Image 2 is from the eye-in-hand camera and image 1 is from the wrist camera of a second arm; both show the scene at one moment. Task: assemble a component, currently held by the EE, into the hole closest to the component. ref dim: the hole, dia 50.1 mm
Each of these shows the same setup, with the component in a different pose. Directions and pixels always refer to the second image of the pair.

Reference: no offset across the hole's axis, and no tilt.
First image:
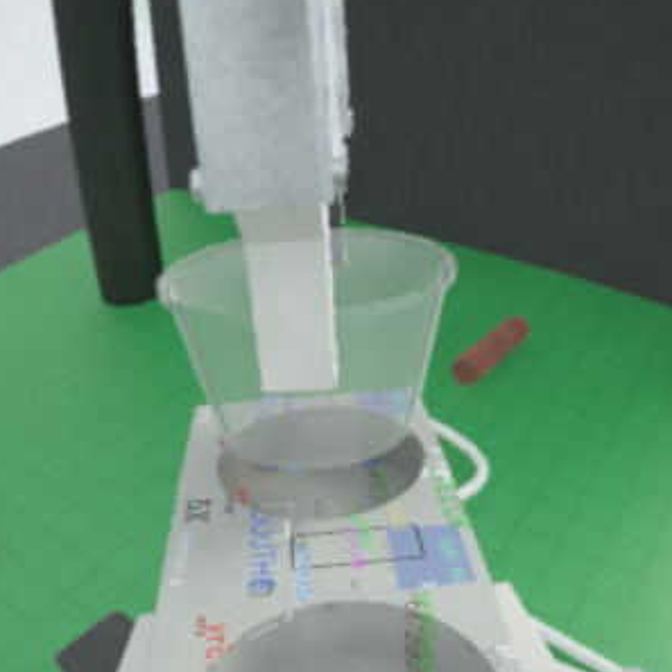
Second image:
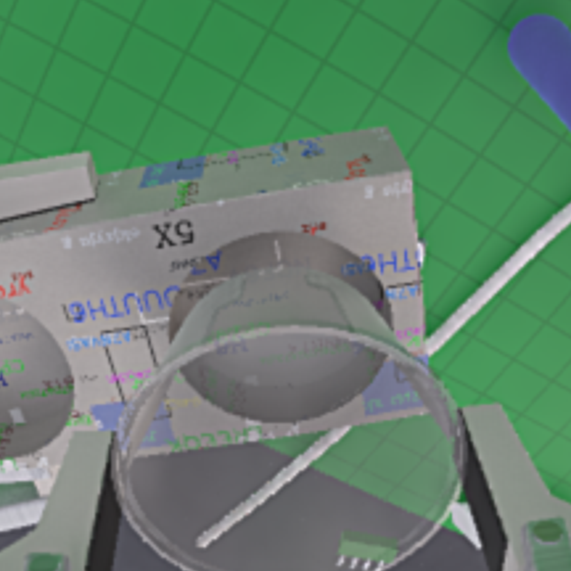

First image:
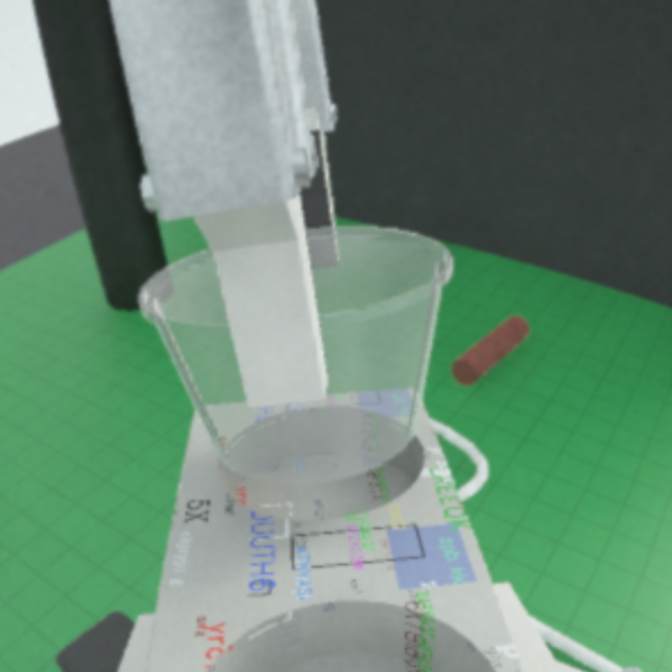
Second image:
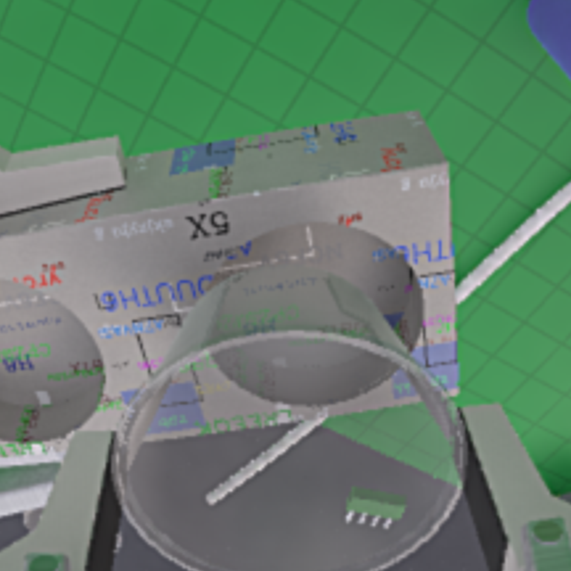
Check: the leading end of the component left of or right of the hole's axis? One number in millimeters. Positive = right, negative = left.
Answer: -7.1
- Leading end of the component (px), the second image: (284, 359)
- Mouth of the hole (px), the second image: (313, 321)
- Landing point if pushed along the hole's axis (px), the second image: (281, 324)
